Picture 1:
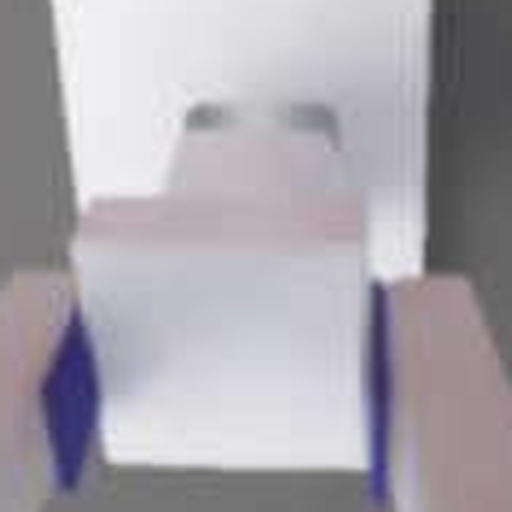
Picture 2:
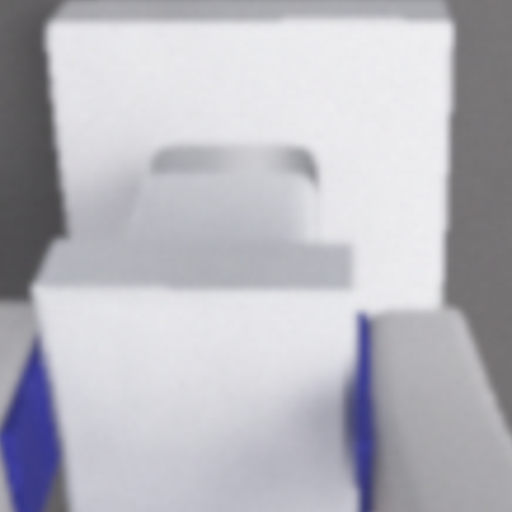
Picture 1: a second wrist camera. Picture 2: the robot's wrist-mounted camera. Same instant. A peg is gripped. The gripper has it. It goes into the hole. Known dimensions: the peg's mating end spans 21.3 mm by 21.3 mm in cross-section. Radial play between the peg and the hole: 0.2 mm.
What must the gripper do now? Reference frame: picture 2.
It's lined up and straight, so guide it straight in.
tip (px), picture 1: (256, 203)
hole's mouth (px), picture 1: (262, 173)
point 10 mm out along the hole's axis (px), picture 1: (256, 208)
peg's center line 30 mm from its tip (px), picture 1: (232, 338)
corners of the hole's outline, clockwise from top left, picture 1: (180, 102), (339, 102), (340, 239), (191, 238)
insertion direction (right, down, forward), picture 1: [0.00, -0.42, 0.91]
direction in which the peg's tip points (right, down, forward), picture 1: [0.00, -0.42, 0.91]
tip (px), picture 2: (231, 251)
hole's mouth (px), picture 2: (236, 220)
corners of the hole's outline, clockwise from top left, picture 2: (148, 144), (318, 144), (319, 292), (160, 291)
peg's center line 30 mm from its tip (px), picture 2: (206, 393)
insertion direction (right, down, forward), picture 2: [0.00, -0.39, 0.92]
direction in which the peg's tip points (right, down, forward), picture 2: [0.00, -0.39, 0.92]
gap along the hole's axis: 8.6 mm
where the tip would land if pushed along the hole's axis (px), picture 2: (236, 220)
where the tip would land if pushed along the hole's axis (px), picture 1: (261, 173)
